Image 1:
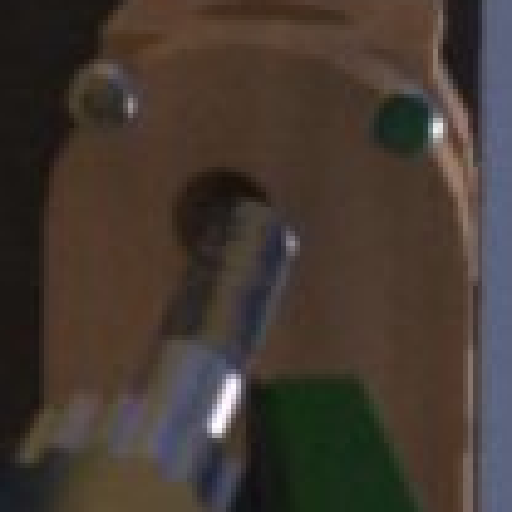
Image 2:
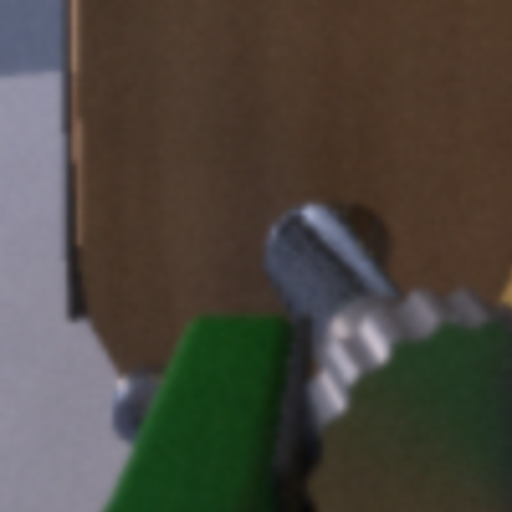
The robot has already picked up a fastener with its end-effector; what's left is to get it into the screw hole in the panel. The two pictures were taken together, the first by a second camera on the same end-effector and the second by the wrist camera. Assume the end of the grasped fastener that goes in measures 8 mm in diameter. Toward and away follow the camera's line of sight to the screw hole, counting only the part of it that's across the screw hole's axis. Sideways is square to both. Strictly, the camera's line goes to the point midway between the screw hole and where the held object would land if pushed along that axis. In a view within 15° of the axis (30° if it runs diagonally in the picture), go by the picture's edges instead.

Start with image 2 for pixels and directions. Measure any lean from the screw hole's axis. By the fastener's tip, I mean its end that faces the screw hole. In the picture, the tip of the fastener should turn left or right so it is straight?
right
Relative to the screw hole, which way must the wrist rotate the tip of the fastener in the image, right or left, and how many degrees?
Right, 6 degrees
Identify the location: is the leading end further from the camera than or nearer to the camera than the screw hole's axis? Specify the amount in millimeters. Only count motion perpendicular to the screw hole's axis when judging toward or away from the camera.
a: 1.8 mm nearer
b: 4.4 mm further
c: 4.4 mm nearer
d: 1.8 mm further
a
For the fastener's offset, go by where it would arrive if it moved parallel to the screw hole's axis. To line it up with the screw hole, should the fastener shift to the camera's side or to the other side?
the other side
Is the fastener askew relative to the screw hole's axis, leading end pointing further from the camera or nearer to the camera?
further
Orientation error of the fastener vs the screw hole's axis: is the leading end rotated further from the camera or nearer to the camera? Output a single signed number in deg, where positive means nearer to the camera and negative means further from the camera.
-6
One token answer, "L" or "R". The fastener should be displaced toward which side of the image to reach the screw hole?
R
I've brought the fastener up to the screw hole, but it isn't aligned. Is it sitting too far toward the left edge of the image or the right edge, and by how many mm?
The left edge, 2.1 mm
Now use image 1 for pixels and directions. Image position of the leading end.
[250, 238]
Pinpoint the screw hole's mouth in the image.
[223, 220]
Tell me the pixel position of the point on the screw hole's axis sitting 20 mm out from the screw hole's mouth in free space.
[181, 324]
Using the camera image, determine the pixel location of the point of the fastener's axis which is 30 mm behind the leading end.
[158, 458]
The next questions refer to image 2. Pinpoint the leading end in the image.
[309, 250]
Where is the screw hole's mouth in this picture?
[337, 255]
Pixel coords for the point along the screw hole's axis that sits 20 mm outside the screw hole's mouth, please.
[381, 383]
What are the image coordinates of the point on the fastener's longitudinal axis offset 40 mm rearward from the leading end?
[446, 461]
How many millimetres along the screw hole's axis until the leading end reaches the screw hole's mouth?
0.7 mm
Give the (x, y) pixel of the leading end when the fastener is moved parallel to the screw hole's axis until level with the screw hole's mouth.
[308, 246]
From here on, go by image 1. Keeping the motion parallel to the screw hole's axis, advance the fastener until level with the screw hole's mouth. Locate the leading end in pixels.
[251, 235]
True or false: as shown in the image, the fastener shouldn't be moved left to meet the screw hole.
False
